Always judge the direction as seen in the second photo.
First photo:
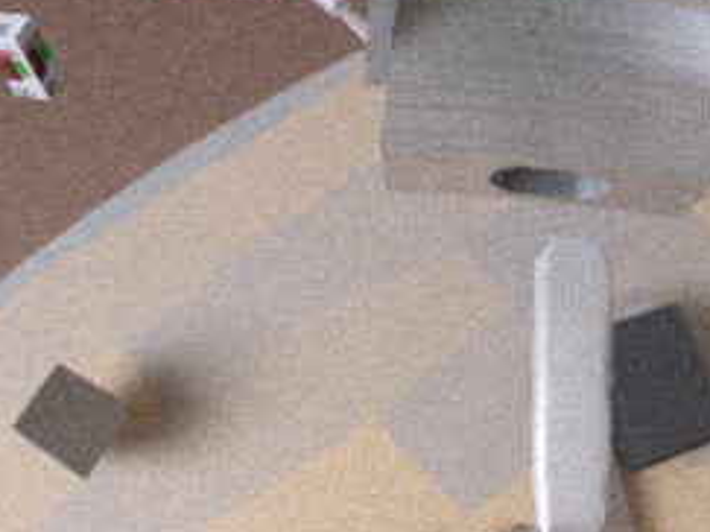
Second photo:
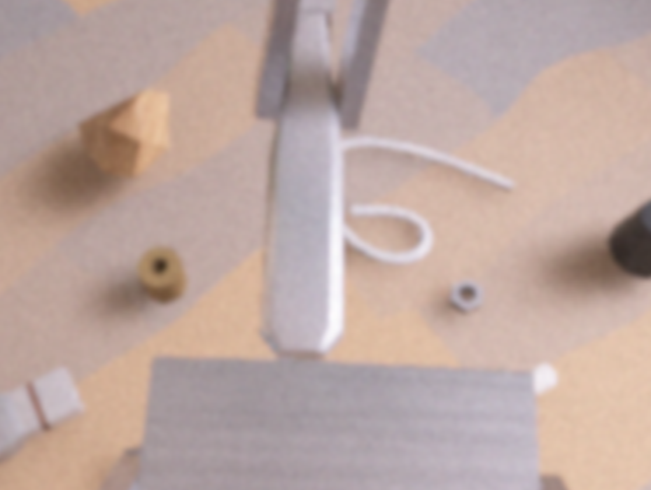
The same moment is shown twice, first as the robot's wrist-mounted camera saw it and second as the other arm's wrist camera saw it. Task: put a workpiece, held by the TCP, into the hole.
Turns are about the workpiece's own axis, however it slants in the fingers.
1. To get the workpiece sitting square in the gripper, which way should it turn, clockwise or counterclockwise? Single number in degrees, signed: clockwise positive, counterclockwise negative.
10
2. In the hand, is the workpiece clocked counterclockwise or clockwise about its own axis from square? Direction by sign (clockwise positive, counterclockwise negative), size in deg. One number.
-10
